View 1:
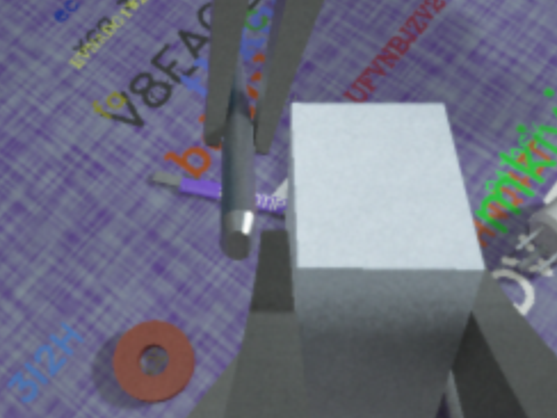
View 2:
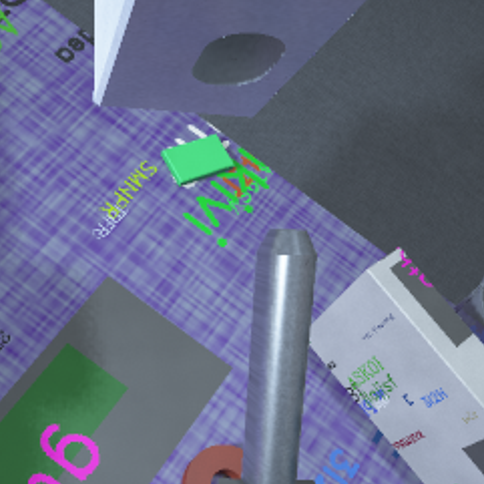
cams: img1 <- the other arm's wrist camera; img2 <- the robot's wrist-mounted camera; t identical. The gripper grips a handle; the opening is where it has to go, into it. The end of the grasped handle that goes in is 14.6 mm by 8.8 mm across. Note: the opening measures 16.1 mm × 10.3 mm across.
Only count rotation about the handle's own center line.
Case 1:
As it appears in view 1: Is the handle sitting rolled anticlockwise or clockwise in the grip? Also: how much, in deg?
9° anticlockwise
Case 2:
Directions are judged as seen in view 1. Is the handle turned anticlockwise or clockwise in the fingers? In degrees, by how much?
9° anticlockwise
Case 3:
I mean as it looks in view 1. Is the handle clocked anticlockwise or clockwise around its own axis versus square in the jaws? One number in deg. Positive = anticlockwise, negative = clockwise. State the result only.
+9
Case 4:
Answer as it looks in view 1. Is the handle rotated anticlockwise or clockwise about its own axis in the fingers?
anticlockwise
